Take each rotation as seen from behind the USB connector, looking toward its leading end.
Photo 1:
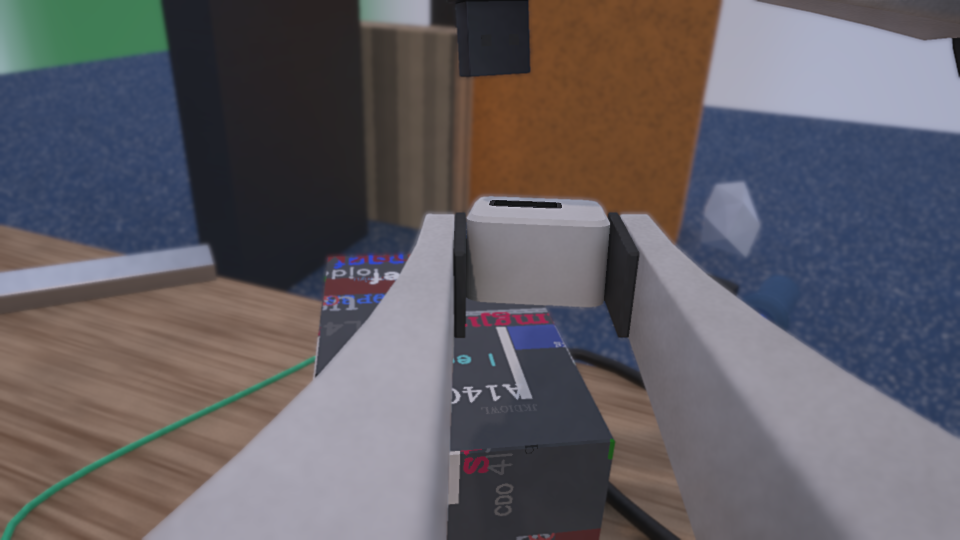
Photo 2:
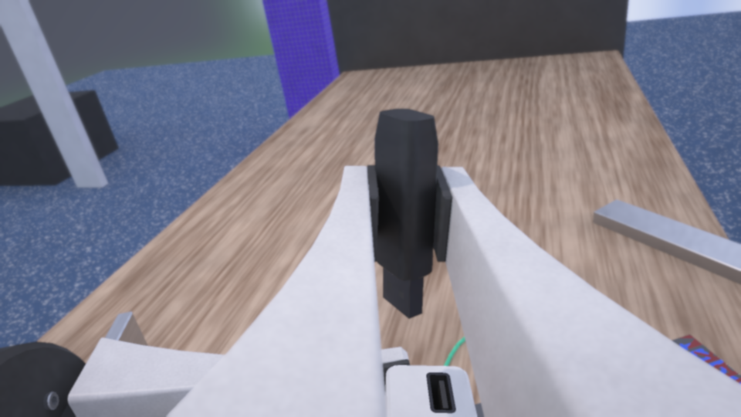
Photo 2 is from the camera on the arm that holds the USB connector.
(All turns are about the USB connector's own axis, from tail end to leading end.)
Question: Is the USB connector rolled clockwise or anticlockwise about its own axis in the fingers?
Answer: anticlockwise
